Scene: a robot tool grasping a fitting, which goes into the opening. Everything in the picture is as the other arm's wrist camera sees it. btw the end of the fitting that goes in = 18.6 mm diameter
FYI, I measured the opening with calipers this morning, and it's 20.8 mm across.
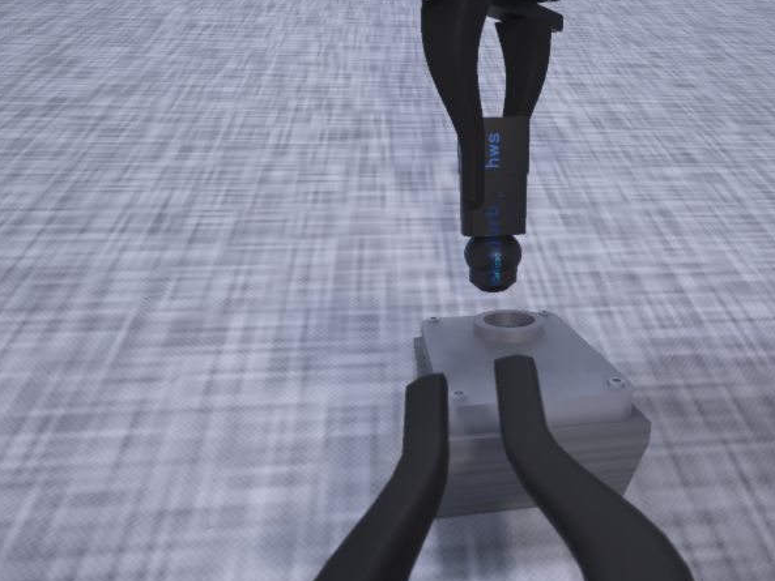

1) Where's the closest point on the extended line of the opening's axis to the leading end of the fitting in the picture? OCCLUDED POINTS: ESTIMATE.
(509, 288)

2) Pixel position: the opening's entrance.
(509, 319)

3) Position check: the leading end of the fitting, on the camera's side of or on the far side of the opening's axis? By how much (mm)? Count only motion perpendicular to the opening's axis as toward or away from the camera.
1.0 mm to the camera's side

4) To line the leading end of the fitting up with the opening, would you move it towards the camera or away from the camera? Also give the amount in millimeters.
1.0 mm away

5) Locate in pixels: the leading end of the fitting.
(493, 288)

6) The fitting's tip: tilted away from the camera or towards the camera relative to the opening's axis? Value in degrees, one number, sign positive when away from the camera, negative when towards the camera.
+1

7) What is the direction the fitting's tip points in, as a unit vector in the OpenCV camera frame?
[0.02, 0.93, 0.36]

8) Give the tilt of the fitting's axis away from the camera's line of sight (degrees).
75

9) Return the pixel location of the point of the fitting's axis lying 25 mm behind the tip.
(493, 223)

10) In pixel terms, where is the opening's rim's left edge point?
(483, 319)
